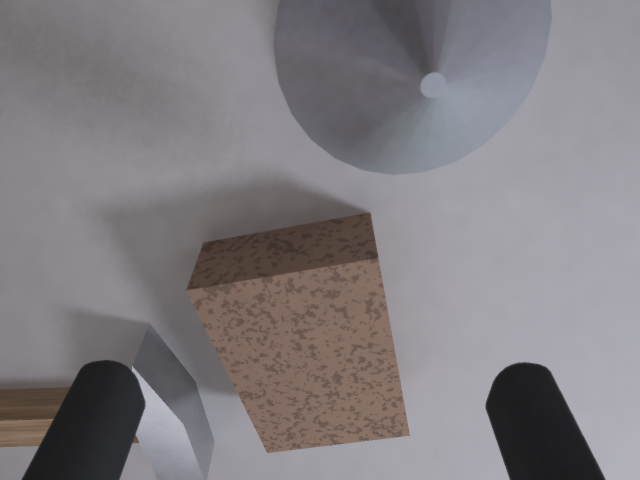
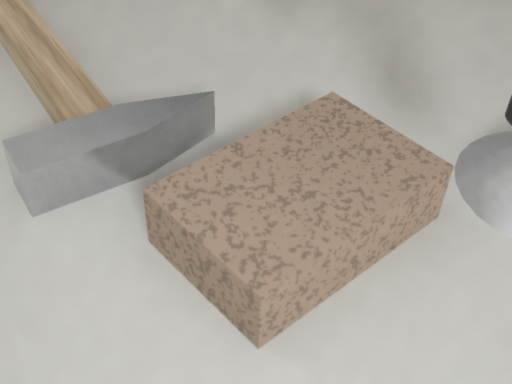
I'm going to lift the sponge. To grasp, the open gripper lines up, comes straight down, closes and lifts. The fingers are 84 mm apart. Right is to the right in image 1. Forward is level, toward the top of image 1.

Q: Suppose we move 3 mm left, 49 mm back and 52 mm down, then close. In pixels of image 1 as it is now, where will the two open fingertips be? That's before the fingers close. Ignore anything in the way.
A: [205, 354] and [415, 356]

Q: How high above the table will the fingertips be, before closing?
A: 18 mm

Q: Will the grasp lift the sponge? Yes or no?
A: Yes
